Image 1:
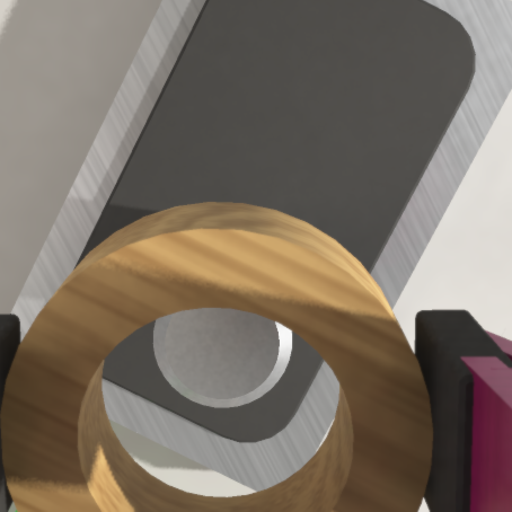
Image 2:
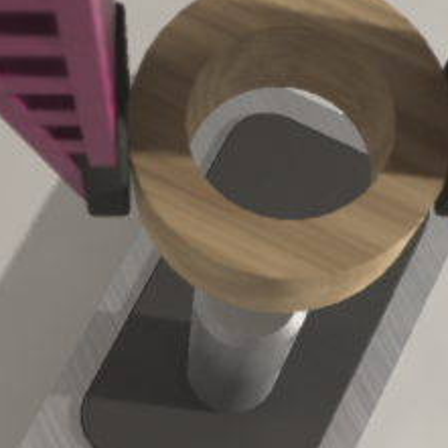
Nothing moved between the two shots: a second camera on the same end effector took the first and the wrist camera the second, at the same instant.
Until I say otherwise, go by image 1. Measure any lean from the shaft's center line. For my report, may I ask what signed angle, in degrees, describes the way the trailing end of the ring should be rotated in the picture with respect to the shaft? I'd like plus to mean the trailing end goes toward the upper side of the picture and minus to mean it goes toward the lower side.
+2.4°
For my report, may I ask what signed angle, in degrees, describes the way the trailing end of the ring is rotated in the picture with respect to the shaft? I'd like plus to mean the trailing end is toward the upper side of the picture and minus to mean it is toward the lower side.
-2.4°
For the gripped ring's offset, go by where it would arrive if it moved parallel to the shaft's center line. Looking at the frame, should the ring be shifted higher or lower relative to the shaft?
Lower
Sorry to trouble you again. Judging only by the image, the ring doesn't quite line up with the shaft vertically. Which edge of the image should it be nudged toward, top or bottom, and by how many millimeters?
Bottom, 5 mm
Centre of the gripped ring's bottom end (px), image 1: [220, 385]
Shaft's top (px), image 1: [222, 343]
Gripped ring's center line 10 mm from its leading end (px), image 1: [216, 418]
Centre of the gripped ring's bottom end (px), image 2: [277, 172]
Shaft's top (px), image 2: [252, 291]
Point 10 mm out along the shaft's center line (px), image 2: [257, 272]
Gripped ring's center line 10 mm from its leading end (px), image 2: [285, 141]
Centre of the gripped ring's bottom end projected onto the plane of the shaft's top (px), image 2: [254, 265]
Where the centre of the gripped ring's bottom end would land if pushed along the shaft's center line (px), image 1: [224, 311]
